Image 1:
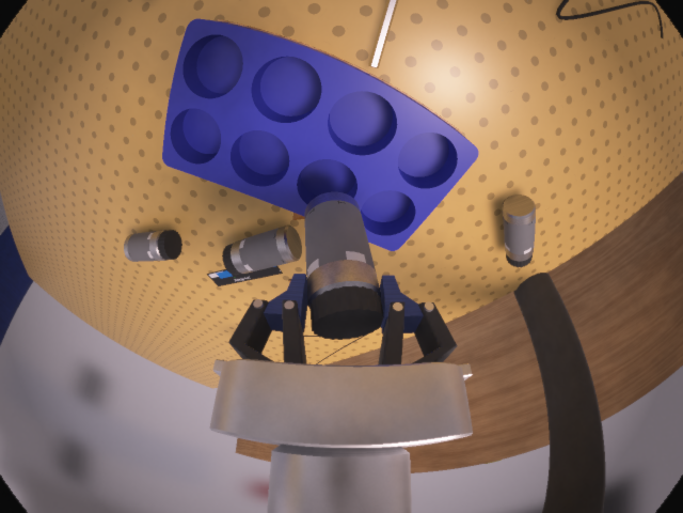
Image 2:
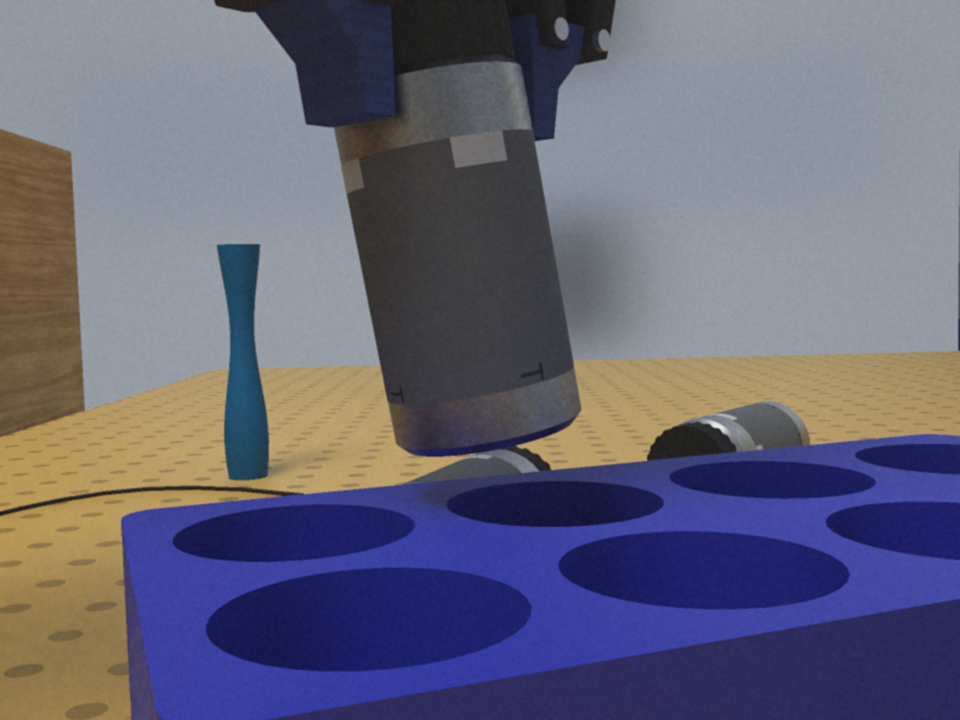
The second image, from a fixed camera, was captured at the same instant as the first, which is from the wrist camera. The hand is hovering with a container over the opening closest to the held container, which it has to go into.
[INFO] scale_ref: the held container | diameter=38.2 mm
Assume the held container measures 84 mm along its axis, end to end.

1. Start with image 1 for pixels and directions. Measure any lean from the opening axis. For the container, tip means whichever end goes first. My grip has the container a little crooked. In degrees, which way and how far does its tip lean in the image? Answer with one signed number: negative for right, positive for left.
8°

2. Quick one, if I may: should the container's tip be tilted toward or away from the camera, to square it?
Away

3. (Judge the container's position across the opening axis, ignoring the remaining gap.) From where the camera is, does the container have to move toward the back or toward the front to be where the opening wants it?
front

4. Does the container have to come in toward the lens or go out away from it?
in
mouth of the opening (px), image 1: (326, 186)
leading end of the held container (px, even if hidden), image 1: (332, 212)
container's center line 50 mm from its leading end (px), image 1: (340, 270)
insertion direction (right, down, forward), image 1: [0.02, -0.71, 0.70]
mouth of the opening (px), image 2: (554, 501)
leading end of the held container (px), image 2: (490, 433)
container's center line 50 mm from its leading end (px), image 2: (444, 189)
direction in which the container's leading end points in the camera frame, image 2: [0.18, 0.98, 0.11]
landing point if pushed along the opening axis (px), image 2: (491, 497)
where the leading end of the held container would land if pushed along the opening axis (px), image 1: (333, 202)

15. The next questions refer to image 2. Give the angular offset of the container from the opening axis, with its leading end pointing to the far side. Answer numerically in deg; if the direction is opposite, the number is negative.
+3

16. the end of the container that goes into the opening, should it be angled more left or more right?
left

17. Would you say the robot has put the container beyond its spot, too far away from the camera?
Yes
